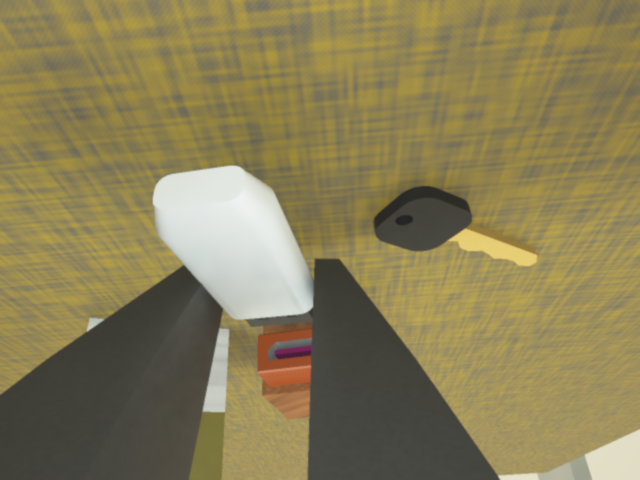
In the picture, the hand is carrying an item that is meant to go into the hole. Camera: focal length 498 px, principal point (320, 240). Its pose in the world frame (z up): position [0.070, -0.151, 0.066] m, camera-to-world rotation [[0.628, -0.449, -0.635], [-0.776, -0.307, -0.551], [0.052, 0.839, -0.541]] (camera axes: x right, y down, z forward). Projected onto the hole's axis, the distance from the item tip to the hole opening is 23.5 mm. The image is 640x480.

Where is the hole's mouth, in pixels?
(294, 348)
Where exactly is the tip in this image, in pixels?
(282, 315)
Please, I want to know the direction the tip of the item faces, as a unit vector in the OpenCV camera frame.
[0.19, 0.51, 0.84]
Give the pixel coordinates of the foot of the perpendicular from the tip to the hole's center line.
(269, 312)
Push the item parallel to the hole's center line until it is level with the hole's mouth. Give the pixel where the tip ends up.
(305, 351)
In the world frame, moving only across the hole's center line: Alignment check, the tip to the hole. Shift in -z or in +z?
-z
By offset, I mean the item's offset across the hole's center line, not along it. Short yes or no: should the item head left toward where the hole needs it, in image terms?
Yes
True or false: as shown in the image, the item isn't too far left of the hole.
True
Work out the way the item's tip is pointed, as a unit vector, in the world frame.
[-0.64, -0.77, -0.01]
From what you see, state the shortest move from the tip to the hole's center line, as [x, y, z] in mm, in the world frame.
[-2.4, 2.0, -1.0]
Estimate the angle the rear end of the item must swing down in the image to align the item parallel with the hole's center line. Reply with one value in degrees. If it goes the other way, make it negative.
-1
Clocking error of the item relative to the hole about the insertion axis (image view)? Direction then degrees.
CW 2 deg
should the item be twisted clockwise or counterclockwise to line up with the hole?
counterclockwise
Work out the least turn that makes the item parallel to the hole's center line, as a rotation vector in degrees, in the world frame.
[0, 0, 0]
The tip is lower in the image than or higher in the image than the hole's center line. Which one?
lower
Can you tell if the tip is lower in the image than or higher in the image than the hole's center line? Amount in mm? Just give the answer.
0.9 mm lower
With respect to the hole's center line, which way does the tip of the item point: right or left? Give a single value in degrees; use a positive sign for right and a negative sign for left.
0
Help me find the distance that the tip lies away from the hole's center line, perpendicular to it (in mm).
3.3
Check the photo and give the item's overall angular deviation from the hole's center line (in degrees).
1
